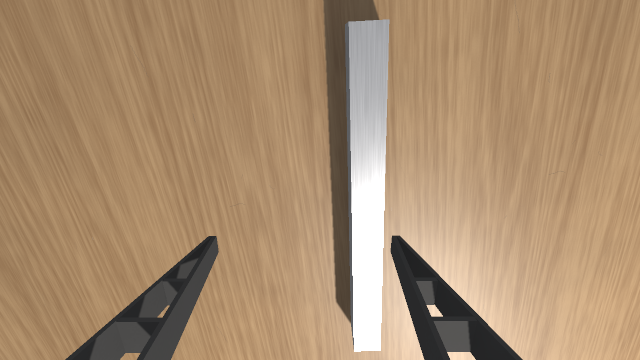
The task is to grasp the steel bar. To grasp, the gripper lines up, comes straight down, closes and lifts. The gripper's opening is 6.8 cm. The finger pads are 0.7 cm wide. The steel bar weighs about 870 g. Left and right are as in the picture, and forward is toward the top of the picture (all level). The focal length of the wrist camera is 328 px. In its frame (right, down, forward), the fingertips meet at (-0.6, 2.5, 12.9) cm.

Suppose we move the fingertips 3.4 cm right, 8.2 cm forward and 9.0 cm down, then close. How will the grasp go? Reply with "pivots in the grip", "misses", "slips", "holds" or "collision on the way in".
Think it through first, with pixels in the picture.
Open fingertips: (309, 24) and (433, 23)
Their height above the table: 0.2 cm
Way in: clear.
The fingers overlap it by 2.3 cm from their tips.
Width at the pads: 1.9 cm
Once gripped, the pads press on it head-on.
Weight: about 870 g
Center of mass: (365, 210), 11.0 cm horizontally from the middle of where it's gripped
That's more twist than the pads can resist.
Answer: pivots in the grip

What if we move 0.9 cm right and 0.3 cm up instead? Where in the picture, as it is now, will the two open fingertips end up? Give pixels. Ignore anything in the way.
(238, 248) and (415, 247)

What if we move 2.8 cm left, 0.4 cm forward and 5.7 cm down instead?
(194, 179) and (319, 178)

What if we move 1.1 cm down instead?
(224, 229) and (386, 229)

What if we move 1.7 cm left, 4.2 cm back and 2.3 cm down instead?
(207, 289) and (341, 288)

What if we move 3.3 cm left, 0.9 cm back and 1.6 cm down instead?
(157, 239) and (309, 239)

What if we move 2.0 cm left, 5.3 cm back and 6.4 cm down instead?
(224, 258) and (332, 258)

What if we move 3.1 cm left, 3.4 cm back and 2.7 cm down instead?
(180, 271) and (314, 271)

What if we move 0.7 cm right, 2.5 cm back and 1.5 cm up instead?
(233, 323) and (413, 322)
